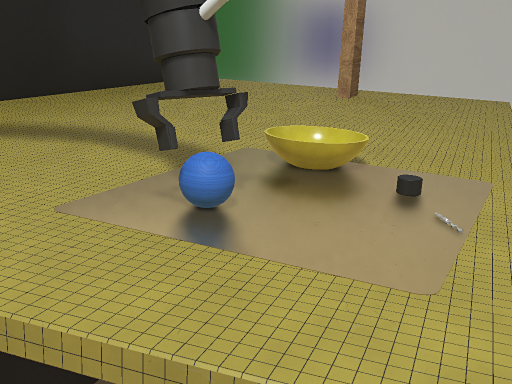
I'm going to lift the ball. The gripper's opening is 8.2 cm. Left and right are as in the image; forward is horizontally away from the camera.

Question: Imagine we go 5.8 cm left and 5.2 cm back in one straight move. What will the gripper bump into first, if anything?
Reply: Nothing
